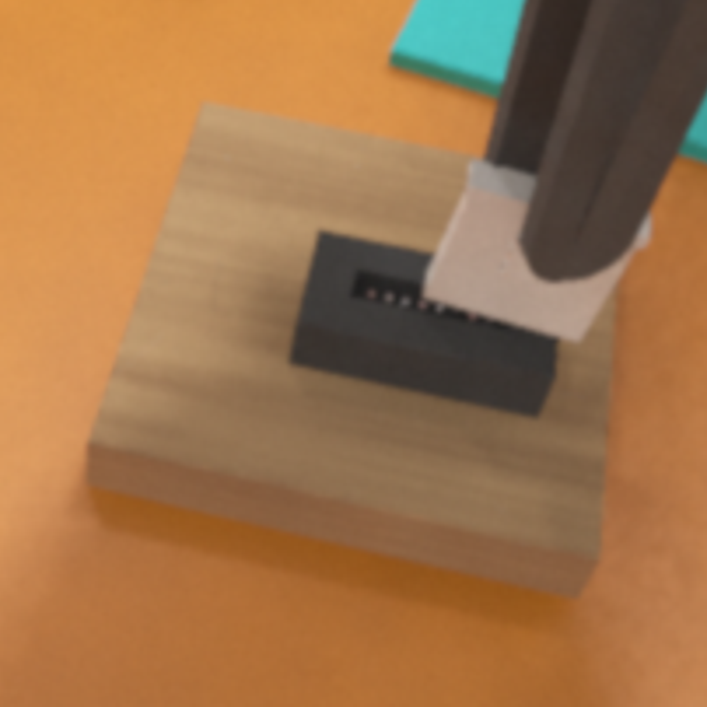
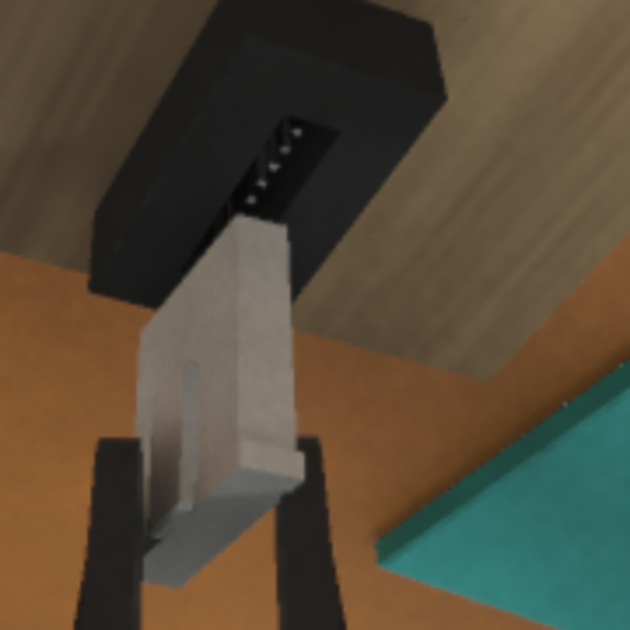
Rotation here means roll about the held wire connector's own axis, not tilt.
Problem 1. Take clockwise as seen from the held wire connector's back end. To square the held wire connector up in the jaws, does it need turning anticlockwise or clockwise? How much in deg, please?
Anticlockwise, 24 degrees
